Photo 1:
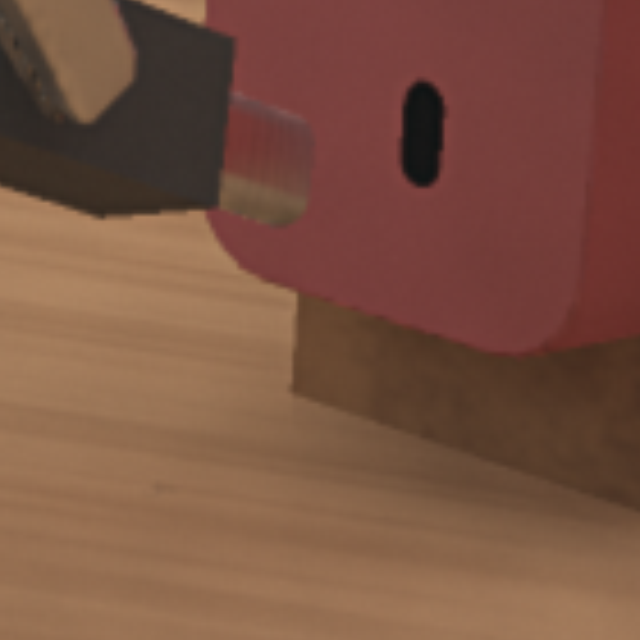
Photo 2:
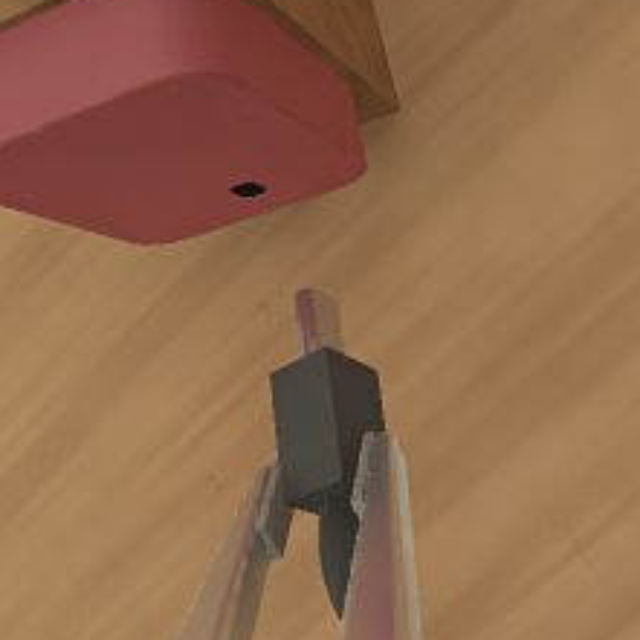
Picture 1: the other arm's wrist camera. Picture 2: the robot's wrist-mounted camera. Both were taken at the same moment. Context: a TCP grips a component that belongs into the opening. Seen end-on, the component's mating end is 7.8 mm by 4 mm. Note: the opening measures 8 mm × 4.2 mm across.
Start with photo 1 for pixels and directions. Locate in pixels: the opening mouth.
(422, 134)
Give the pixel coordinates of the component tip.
(290, 172)
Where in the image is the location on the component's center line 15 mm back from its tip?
(132, 116)
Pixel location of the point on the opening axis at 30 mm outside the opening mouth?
(96, 174)
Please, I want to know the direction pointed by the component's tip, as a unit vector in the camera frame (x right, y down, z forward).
[0.47, 0.20, 0.86]
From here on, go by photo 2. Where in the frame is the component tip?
(315, 299)
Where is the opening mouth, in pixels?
(248, 190)
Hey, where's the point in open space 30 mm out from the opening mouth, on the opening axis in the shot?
(292, 385)
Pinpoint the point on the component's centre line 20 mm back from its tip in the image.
(330, 425)
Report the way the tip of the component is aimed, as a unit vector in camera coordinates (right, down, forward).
[-0.15, -0.93, 0.34]
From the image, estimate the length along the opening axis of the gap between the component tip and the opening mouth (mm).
18.9
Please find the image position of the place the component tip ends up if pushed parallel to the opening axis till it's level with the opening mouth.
(287, 176)
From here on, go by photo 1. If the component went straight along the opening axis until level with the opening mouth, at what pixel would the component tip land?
(487, 147)
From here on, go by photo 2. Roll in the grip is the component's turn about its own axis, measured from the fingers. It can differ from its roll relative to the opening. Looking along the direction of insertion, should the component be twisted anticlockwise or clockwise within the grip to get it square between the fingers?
clockwise
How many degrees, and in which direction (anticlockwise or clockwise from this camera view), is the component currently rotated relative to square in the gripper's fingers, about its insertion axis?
17°, anticlockwise
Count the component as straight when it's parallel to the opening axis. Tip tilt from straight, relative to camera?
19° away from the camera.
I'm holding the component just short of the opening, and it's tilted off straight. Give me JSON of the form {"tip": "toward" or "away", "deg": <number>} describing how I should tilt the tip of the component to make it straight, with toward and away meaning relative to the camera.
{"tip": "toward", "deg": 19}
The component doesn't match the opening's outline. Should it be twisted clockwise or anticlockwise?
clockwise
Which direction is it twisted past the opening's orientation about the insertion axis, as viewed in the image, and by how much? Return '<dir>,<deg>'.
counterclockwise,17
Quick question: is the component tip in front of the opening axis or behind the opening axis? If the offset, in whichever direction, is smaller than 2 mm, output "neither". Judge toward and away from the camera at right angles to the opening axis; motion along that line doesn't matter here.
in front
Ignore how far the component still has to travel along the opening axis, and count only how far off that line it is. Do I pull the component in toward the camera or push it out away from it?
Push it out away from the camera, 2.5 mm.
